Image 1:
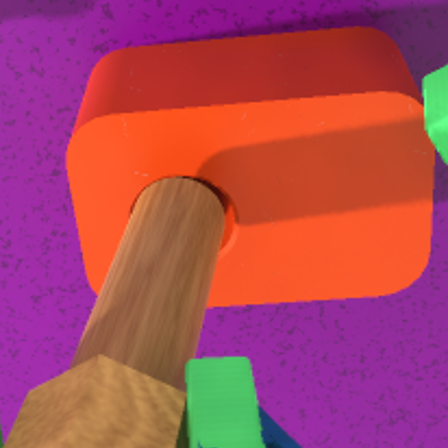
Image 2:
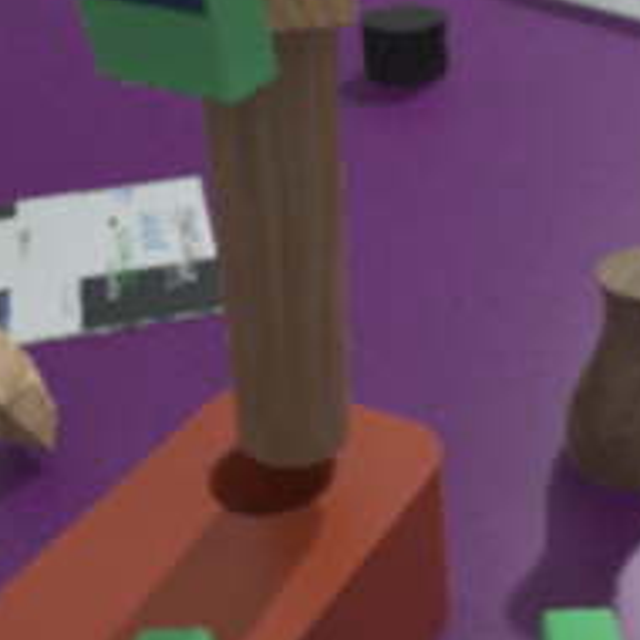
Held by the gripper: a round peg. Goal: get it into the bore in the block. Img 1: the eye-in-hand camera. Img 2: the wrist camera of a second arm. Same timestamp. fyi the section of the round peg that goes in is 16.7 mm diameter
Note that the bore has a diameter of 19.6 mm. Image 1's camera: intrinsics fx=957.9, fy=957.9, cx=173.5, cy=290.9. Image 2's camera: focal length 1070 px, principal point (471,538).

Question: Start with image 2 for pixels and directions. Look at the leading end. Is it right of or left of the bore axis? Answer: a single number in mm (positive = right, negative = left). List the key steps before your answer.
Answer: Leading end at (295,444), bore at (269,470)
Gap along the axis ≈ 7.4 mm
Pushed straight in, it lands at (301,482)
Its miss has a component of 29.4 px right
Scale that way ≈ 6.5 px/mm
Offset = 29.4 / 6.5 = 4.5 mm
Answer: +4.5

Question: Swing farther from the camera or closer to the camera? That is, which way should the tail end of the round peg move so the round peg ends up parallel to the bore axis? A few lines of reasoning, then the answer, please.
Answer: If it were straight, the round peg would be seen about 53° from end-on
It's seen about 57° from end-on
Its tail end leans 57 - 53 = 4° farther from the camera, so its leading end points closer to the camera
Answer: Closer

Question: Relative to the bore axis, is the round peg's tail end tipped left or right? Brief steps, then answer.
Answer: Leading end at (295,444)
50 mm back along its center line: (271,97)
If it were straight, that would be at (236,110)
The difference has a component of 38.0 px right
At about 8.43 px/mm, that's 38.0 / 8.43 = 4.5 mm
Its tail end leans asin(4.5 / 50) = 5° that way, so its leading end points left
Answer: Right

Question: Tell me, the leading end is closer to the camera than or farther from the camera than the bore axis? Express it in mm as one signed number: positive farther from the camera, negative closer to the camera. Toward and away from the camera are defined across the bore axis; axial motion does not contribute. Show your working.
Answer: Image 2: leading end at (295,444), bore at (269,470)
Image 1: leading end at (181,214), bore at (183,223)
Let g be the gap along the axis, d the offset away from image 2's camera, and s the offset to the right in image 2
s ≈ 4.5 mm
In image 2 it looks 3.1 mm out along the axis: 0.78 g + 0.62 d - 0.01 s = 3.1
In image 1 it looks -0.6 mm across the axis (right is positive): -0.66 d - 0.75 s = -0.6
Solving: g = 7.4 mm, d = -4.2 mm
Answer: -4.2
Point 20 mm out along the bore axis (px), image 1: (180,279)
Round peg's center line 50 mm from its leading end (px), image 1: (127,381)
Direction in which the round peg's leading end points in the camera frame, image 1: [0.15, -0.54, 0.83]
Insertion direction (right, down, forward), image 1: [0.04, -0.55, 0.83]
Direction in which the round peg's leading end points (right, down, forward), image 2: [-0.04, 0.79, 0.61]
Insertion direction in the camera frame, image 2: [0.03, 0.73, 0.68]
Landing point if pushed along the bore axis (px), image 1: (182,195)

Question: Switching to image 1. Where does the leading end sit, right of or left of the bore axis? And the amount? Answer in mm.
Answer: Left, 0.6 mm
